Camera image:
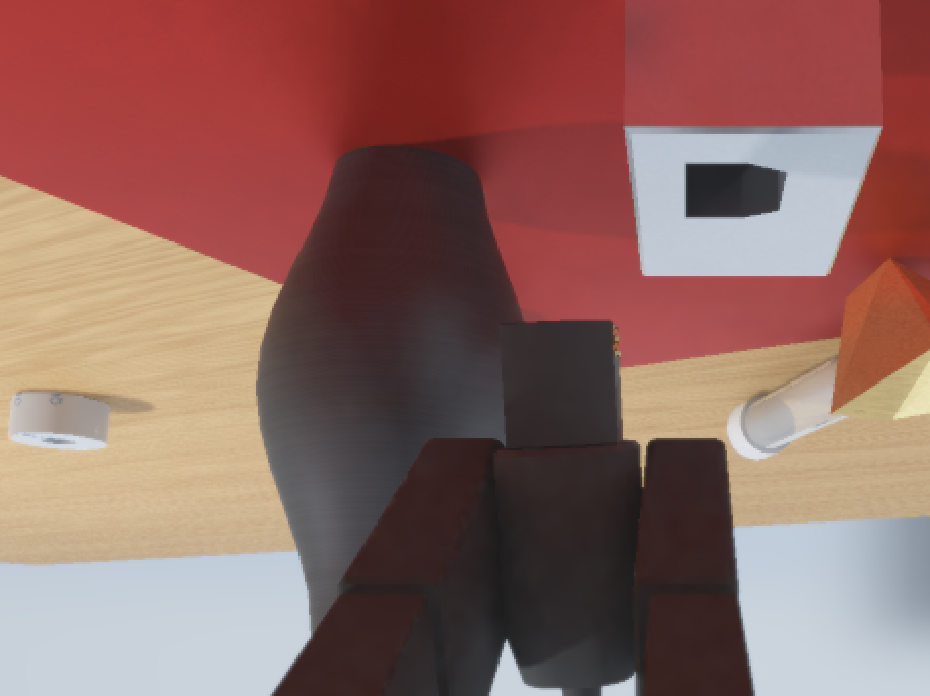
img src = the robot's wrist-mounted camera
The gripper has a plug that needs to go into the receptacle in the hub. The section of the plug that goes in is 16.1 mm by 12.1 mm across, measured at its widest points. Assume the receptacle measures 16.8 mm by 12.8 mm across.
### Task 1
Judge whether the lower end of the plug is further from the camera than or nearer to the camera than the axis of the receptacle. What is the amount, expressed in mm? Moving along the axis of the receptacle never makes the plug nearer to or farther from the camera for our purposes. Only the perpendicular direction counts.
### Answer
nearer, 13.1 mm
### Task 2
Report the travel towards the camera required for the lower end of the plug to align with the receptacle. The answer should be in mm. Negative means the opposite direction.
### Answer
-13.1
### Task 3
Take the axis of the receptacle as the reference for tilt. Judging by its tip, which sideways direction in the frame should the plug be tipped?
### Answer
Right
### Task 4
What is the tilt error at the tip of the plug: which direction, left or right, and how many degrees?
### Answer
Left, 2.9°
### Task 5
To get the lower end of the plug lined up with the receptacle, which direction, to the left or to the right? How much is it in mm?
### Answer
right, 20.8 mm
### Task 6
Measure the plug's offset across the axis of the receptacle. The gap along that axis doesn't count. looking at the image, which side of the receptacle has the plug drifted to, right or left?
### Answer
left
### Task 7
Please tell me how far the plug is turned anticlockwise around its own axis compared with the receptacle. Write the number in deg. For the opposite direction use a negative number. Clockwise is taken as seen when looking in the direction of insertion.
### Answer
0.0
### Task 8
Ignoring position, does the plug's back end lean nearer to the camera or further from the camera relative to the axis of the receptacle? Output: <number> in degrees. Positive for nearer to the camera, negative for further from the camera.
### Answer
-14.1
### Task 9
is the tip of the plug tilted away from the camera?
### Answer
no
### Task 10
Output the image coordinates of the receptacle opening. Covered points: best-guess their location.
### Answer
[733, 192]
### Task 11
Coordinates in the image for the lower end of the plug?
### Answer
[563, 324]
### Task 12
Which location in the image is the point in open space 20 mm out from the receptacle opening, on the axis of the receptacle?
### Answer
[735, 340]
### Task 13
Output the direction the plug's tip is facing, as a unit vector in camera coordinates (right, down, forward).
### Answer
[-0.04, -0.99, -0.09]
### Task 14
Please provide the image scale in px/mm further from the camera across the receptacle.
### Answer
3.3
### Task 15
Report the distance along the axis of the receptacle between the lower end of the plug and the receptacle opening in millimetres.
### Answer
22.4 mm
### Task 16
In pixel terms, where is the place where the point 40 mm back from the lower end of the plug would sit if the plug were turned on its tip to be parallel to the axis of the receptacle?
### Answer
[556, 677]
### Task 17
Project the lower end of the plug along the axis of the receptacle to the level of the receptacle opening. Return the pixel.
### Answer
[566, 142]
